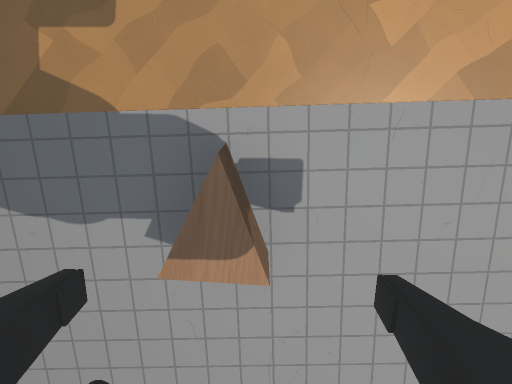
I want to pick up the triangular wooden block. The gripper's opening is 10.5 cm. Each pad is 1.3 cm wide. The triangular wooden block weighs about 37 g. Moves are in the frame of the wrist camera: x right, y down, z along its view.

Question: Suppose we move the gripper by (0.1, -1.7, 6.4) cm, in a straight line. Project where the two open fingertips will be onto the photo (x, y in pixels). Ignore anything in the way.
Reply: (145, 222) and (336, 225)

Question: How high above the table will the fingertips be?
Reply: 0.5 cm

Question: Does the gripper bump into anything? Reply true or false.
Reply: false

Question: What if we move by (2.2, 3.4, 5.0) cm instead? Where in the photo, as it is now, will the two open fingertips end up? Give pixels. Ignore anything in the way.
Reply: (178, 325) and (384, 329)

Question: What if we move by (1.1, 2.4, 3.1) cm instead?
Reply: (143, 318) and (375, 323)

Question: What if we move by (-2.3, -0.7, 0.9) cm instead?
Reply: (40, 261) and (308, 265)

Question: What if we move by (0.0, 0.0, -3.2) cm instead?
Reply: (28, 316) and (416, 324)

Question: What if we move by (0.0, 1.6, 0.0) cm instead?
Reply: (86, 329) and (375, 335)

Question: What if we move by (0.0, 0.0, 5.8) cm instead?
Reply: (140, 255) and (337, 258)
